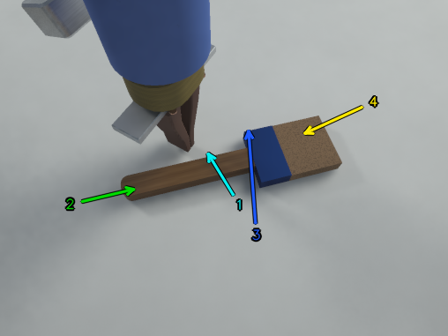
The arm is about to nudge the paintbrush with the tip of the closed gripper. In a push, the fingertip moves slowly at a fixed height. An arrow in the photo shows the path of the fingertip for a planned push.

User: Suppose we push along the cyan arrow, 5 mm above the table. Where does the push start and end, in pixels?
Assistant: From (233, 194) to (208, 154)

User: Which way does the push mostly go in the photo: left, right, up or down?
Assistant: up

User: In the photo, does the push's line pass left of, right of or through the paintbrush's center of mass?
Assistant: Left of it

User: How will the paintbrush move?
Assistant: It slides, and turns clockwise by about 25° (seen from above).
